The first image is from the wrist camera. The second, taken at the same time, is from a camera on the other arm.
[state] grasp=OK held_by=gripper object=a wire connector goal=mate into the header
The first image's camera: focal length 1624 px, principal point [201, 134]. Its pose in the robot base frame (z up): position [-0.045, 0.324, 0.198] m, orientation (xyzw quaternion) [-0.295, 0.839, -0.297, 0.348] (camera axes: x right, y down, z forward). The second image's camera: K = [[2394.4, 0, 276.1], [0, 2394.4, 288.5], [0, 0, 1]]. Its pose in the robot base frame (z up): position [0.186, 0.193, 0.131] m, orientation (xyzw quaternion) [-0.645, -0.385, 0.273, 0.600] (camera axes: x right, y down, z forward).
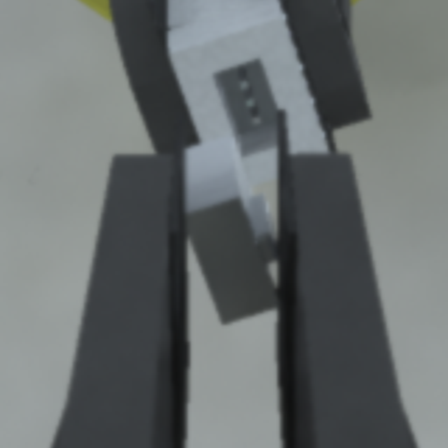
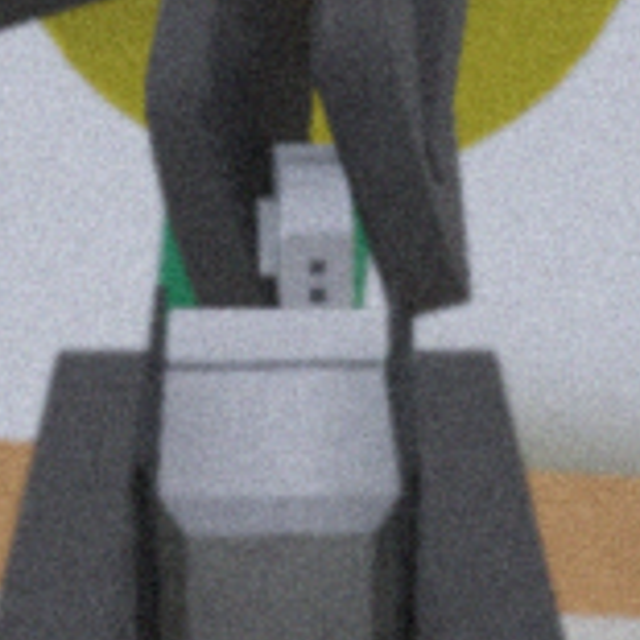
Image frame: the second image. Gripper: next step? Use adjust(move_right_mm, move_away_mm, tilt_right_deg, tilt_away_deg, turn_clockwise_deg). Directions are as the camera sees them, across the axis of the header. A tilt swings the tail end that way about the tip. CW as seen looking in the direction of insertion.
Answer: adjust(-3.4, 1.0, 0, 0, 0)
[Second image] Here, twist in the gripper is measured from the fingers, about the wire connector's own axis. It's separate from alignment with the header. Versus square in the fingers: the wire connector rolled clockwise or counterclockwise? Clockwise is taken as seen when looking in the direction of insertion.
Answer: counterclockwise
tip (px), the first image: [223, 185]
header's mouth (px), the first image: [251, 108]
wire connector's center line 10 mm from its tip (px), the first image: [228, 235]
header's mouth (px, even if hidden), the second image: [272, 437]
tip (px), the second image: [318, 295]
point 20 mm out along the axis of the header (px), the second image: [267, 303]
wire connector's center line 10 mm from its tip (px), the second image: [313, 240]
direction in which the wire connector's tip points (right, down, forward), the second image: [0.02, 0.38, -0.92]
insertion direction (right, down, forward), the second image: [0.02, 0.38, -0.92]
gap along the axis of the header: 18.4 mm
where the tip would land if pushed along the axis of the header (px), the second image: [329, 418]
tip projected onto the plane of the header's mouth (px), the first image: [215, 108]
